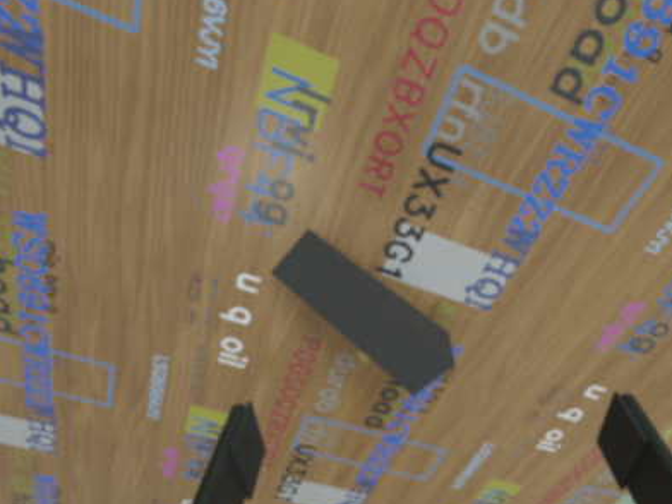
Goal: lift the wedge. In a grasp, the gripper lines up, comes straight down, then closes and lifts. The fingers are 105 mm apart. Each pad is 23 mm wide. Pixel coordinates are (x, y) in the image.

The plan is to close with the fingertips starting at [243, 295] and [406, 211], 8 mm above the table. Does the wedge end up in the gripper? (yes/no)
no
